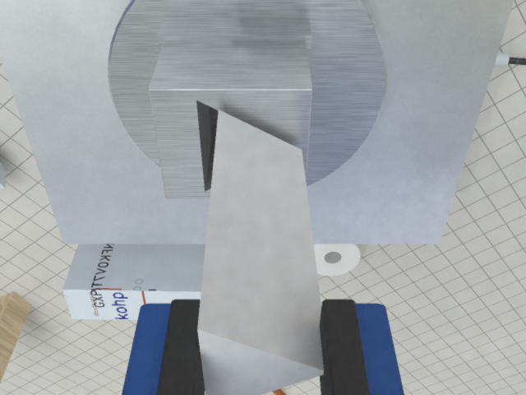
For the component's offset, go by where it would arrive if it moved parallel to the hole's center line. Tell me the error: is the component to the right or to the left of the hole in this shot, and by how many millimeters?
To the right, 5 millimeters
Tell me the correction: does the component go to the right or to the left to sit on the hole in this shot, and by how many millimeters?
To the left, 5 millimeters
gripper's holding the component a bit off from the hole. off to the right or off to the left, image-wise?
to the right
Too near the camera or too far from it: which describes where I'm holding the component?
Too near the camera.
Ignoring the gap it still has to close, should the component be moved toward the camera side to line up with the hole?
No
